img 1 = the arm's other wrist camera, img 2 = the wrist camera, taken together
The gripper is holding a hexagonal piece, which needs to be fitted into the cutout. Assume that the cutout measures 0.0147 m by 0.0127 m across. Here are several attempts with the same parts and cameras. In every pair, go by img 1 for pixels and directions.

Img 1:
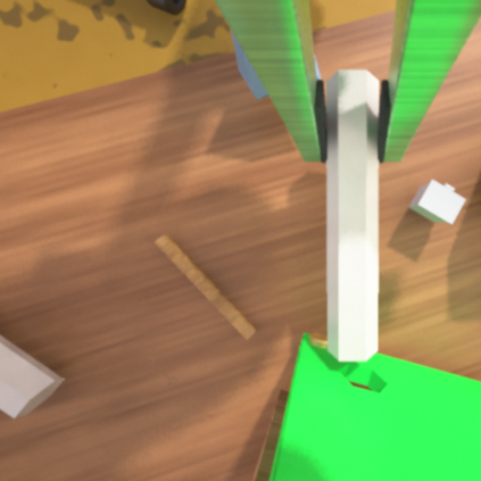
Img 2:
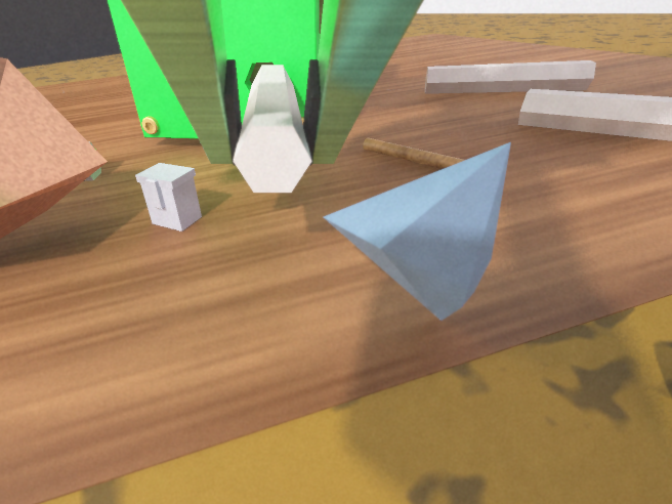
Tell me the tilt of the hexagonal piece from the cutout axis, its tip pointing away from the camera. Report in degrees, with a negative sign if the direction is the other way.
+5
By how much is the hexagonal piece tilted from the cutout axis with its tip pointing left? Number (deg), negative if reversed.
-17
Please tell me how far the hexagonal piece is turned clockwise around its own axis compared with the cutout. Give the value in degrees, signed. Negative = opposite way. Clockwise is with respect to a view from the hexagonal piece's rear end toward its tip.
+4
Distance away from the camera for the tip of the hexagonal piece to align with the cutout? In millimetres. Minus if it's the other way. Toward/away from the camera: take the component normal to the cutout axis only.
+1.6
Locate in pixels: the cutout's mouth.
(363, 377)

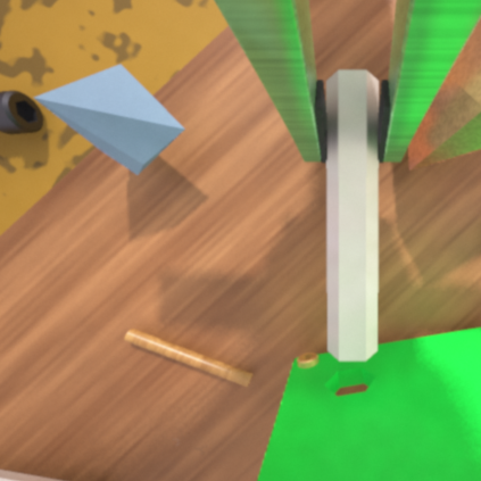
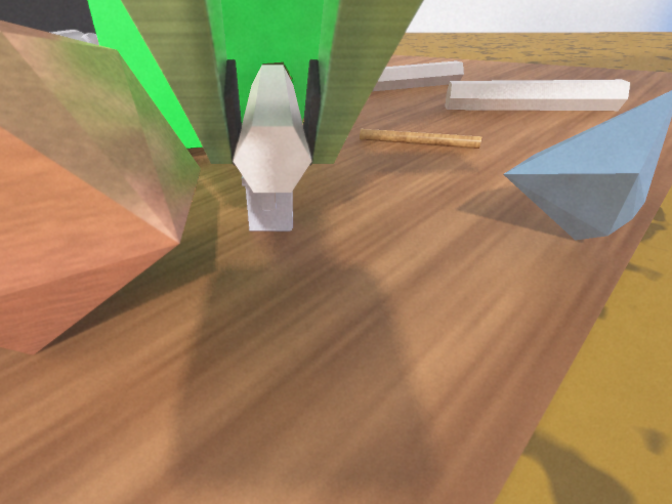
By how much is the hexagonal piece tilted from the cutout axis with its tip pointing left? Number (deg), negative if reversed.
+8
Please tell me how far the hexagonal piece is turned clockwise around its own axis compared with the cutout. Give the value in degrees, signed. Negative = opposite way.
+3
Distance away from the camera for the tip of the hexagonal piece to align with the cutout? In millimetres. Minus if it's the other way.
+0.9
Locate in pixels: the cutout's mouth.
(350, 380)

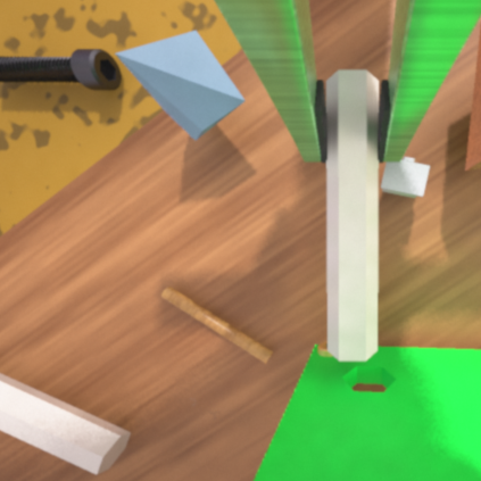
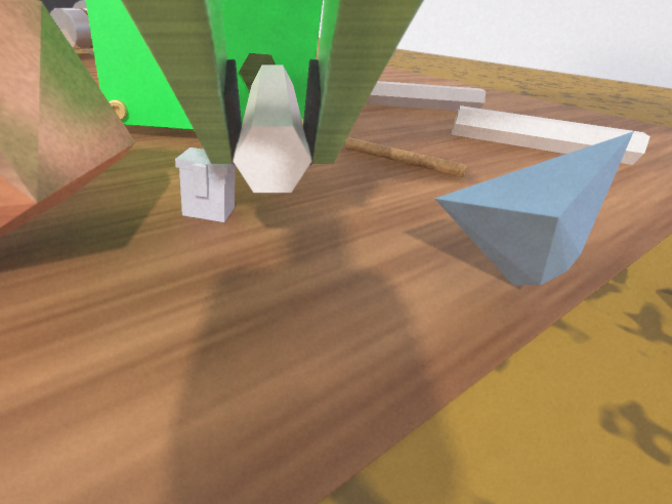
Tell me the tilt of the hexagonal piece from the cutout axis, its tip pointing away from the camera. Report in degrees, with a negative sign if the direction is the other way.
0
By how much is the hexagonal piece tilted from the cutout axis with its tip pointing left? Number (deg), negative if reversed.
0
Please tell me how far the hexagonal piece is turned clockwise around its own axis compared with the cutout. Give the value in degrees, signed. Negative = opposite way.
-4
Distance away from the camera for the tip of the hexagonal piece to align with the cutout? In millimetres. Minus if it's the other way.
-2.1
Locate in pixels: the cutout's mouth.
(369, 378)

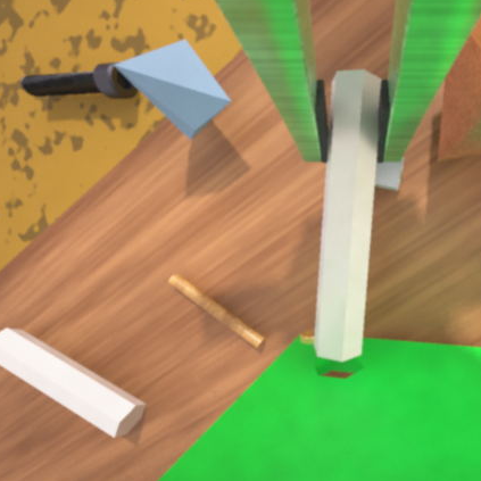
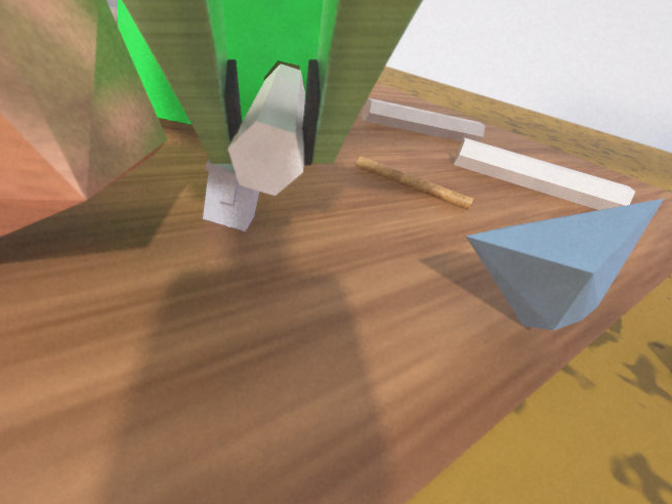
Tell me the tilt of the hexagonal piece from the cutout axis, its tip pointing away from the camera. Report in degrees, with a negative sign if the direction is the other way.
+1
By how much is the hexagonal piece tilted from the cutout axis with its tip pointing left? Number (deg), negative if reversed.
+4
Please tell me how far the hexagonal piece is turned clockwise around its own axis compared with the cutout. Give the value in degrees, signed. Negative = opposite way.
+5
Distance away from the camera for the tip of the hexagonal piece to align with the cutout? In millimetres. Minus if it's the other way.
-0.2
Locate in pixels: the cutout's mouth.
(337, 365)
